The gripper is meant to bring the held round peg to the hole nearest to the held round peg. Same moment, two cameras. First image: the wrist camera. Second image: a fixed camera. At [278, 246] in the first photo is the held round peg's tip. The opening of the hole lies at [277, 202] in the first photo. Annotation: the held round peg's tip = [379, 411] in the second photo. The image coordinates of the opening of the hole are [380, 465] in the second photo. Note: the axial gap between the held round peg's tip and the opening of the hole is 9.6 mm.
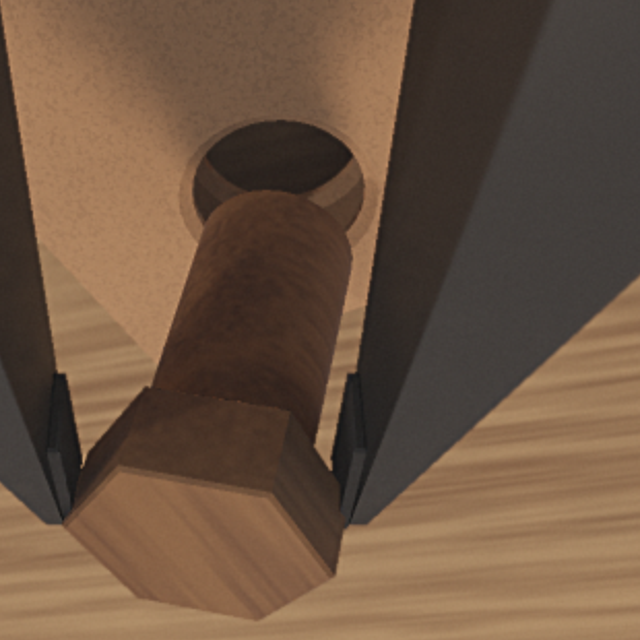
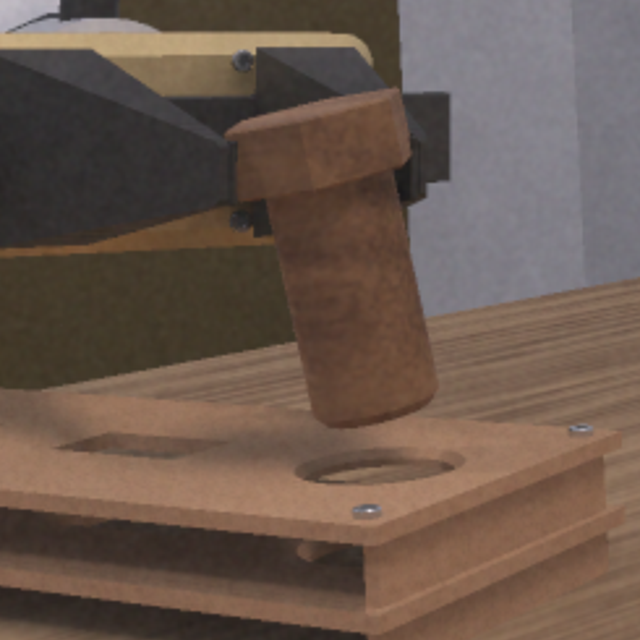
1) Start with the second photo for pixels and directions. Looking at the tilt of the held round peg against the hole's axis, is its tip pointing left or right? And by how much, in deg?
10 deg right

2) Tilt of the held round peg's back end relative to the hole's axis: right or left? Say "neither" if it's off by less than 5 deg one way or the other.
left

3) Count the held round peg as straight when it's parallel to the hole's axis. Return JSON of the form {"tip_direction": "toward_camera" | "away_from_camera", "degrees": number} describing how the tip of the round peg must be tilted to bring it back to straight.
{"tip_direction": "toward_camera", "degrees": 2}

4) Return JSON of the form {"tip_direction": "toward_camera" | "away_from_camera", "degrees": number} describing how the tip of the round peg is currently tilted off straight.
{"tip_direction": "away_from_camera", "degrees": 2}
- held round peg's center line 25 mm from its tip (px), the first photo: [245, 368]
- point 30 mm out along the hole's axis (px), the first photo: [273, 350]
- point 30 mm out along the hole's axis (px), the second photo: [372, 297]
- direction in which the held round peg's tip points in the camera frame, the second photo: [0.21, 0.98, 0.01]
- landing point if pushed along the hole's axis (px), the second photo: [381, 465]
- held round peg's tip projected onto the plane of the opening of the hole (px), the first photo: [279, 202]

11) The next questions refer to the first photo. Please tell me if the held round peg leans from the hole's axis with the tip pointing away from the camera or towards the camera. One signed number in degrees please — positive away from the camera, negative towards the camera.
2
